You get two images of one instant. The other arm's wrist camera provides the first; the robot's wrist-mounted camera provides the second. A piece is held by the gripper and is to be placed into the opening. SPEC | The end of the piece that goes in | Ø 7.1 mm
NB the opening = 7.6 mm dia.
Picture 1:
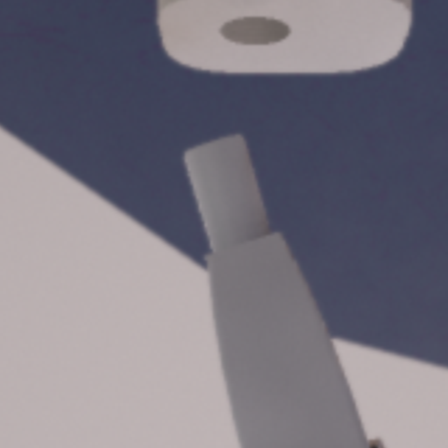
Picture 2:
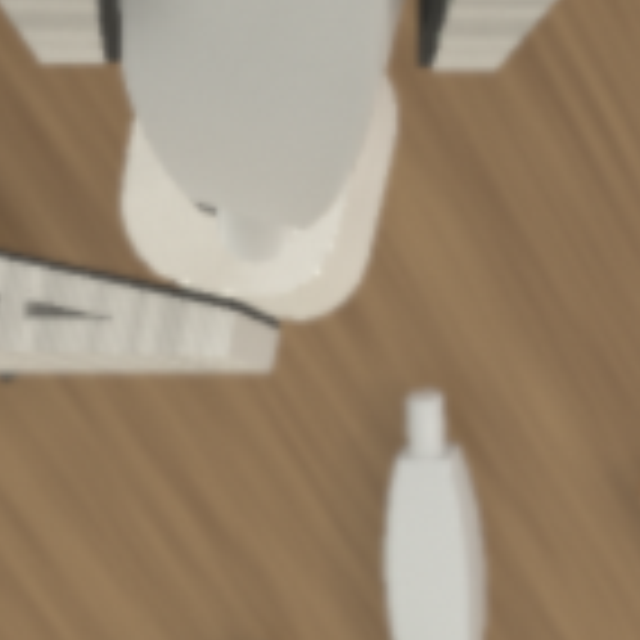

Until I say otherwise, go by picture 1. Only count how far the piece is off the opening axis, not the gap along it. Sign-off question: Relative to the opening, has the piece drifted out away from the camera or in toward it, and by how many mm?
Out away from the camera, 7.0 mm
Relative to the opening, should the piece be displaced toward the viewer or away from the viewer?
Toward the viewer
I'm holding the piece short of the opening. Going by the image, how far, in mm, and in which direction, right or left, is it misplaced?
4.7 mm, left
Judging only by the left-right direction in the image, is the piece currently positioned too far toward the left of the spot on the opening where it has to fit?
Yes
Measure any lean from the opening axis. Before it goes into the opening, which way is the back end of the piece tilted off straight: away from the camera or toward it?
The back end is tilted 11° away from the camera.
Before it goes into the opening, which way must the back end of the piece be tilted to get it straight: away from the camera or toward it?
The back end must be tilted 11° toward the camera.
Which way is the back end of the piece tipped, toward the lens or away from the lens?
Away from the lens
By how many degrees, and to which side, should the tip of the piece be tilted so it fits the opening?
17° to the right
